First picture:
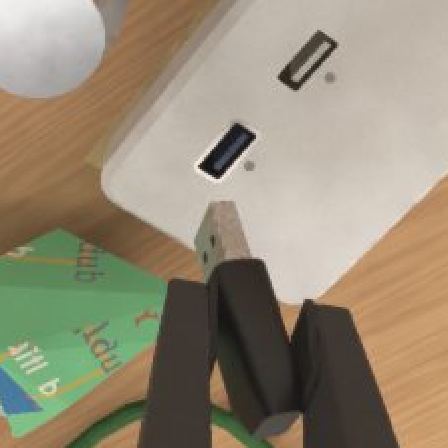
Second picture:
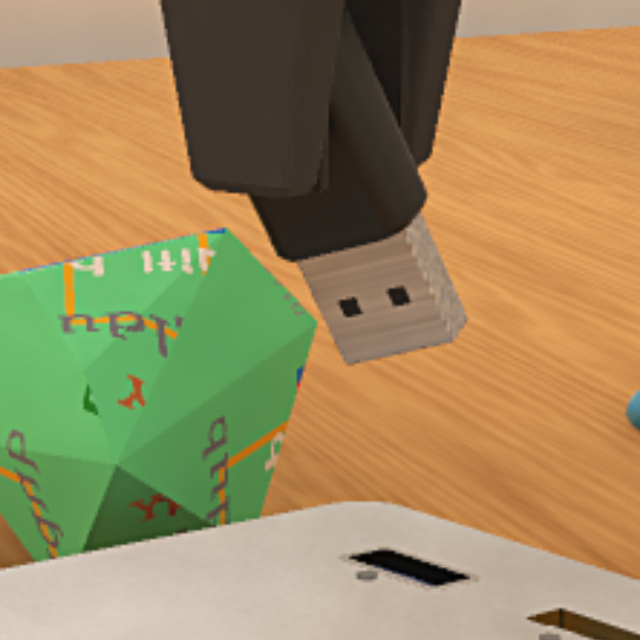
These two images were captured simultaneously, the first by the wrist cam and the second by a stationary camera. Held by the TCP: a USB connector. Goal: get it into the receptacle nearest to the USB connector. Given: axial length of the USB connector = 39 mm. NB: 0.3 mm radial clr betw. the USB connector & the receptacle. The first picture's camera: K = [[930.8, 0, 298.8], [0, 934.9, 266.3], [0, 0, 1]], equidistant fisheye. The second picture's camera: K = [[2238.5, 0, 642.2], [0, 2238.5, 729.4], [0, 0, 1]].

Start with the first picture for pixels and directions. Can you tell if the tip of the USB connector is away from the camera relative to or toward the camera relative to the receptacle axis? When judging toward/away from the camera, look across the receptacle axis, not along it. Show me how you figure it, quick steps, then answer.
The first picture: tip at (213, 220), receptacle at (227, 151)
The second picture: tip at (407, 343), receptacle at (408, 567)
Let g be the gap along the axis, d the offset away from the first picture's camera, and s the offset to the right in the first picture
s ≈ -2.2 mm
In the first picture it looks 12.0 mm out along the axis: 0.52 g + 0.85 d + 0.01 s = 12.0
In the second picture it looks 21.2 mm out along the axis: 0.96 g + 0.06 d - 0.28 s = 21.2
Solving: g = 21.4 mm, d = 1.1 mm
Answer: away
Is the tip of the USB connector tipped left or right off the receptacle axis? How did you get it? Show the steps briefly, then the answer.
Tip at (213, 220)
30 mm back along its center line: (260, 375)
If it were straight, that would be at (209, 338)
The difference has a component of 52.6 px right
At about 6.45 px/mm, that's 52.6 / 6.45 = 8.2 mm
Its back end leans asin(8.2 / 30) = 16° that way, so its tip points left
Answer: left
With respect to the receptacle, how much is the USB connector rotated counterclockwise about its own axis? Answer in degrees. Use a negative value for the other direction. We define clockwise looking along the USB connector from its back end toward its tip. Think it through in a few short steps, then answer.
Across its tip, its midline runs from (201, 221) to (225, 219)
Matched to the receptacle, that would run from (203, 218) to (222, 222)
So it's rolled about 24° counterclockwise
Answer: 24
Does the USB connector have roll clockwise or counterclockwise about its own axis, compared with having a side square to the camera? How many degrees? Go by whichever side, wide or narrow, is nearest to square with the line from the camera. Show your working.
Across its tip, its midline runs from (201, 221) to (225, 219)
Square to the camera, that would run from (200, 224) to (225, 217)
So it's rolled about 24° clockwise
Answer: 24 deg clockwise
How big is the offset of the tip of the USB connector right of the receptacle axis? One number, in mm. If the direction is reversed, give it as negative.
-2.2
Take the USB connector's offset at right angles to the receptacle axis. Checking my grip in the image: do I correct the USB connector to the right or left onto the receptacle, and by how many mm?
Right, 2.2 mm
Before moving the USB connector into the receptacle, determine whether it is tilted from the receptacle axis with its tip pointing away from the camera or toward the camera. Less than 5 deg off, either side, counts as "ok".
toward
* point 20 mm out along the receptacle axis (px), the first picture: (226, 211)
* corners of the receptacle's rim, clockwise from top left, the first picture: (236, 122), (257, 136), (218, 180), (197, 167)
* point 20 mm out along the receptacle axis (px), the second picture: (412, 362)
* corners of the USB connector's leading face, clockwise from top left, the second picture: (362, 343), (470, 319), (454, 343), (345, 366)
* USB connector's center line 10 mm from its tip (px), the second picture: (364, 249)
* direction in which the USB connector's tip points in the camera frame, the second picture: [0.35, 0.78, 0.53]
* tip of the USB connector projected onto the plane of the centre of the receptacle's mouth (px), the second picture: (403, 560)
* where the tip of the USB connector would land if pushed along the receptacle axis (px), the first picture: (215, 156)
